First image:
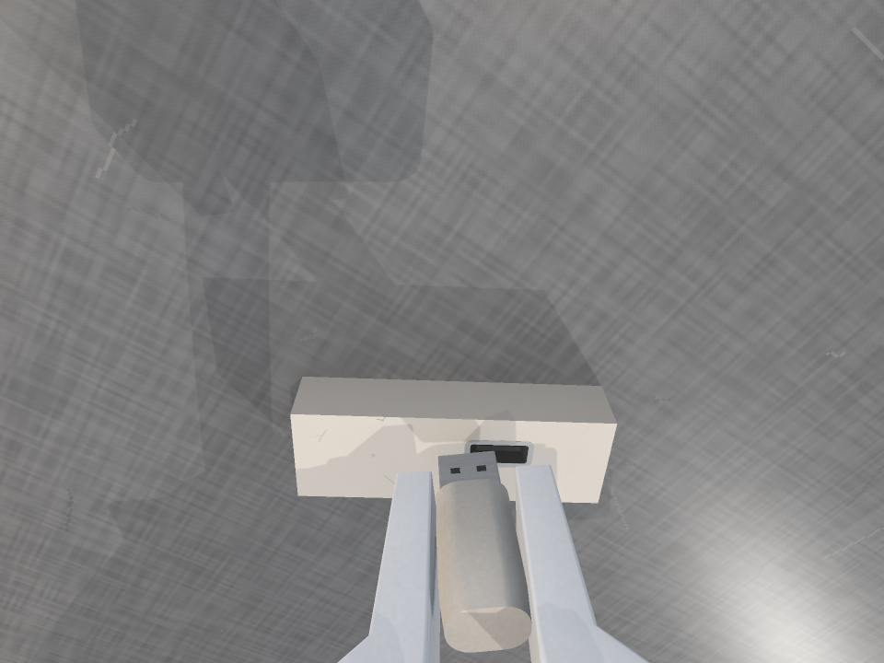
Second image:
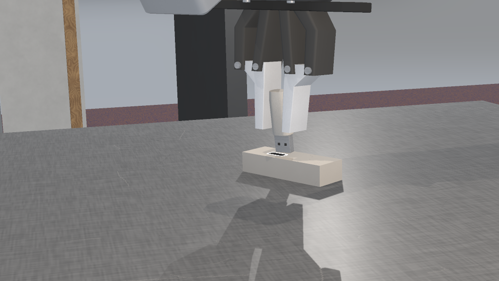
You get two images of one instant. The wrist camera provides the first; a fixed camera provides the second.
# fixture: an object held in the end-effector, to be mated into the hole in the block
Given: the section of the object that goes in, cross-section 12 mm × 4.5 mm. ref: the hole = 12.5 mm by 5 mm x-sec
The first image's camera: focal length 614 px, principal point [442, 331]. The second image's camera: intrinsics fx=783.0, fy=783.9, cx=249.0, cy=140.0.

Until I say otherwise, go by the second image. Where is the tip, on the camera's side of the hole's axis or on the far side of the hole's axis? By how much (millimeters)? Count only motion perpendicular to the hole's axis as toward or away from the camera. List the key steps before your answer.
The second image: tip at [284, 151], hole at [277, 154]
The first image: tip at [466, 461], hole at [498, 454]
Let g be the gap along the axis, d the offset away from the second image's camera, and s the offset to the right in the second image
s ≈ 5.2 mm
In the second image it looks 1.6 mm out along the axis: 0.98 g + 0.21 d = 1.6
In the first image it looks -6.9 mm across the axis (right is positive): 0.51 d - 0.86 s = -6.9
Solving: g = 2.7 mm, d = -4.8 mm
Answer: Camera's side, 4.8 mm

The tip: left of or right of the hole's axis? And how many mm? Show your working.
Tip at [284, 151], hole at [277, 154]
Gap along the axis ≈ 2.7 mm
Pushed straight in, it lands at [285, 155]
Its miss has a component of 7.7 px right
Scale that way ≈ 1.49 px/mm
Offset = 7.7 / 1.49 = 5.2 mm
Answer: Right, 5.2 mm

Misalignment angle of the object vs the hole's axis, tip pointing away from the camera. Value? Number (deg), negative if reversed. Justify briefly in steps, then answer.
If it were straight, the object would be seen about 78° from end-on
It's seen about 75° from end-on
Its back end leans 78 - 75 = 3° towards the camera, so its tip points away from the camera
Answer: 3

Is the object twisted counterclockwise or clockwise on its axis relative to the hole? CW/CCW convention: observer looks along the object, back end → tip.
Counterclockwise

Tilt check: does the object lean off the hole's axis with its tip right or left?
Right

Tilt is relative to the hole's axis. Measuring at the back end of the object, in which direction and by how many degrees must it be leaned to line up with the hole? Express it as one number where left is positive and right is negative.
-4°

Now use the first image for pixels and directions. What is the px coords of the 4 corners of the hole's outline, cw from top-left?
[470, 444], [528, 445], [526, 463], [468, 462]

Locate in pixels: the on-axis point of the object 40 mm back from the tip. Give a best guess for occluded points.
[486, 621]

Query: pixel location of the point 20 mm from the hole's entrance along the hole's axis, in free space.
[508, 525]

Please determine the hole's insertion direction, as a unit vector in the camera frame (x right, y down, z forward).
[-0.01, -0.50, 0.86]

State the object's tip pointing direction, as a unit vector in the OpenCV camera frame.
[-0.04, -0.42, 0.91]

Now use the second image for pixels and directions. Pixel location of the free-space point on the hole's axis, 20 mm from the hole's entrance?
[276, 124]

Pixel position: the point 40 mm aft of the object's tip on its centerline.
[279, 92]

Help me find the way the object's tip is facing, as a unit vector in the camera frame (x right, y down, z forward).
[0.11, 0.96, 0.25]

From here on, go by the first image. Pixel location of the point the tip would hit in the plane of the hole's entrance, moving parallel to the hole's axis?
[466, 452]
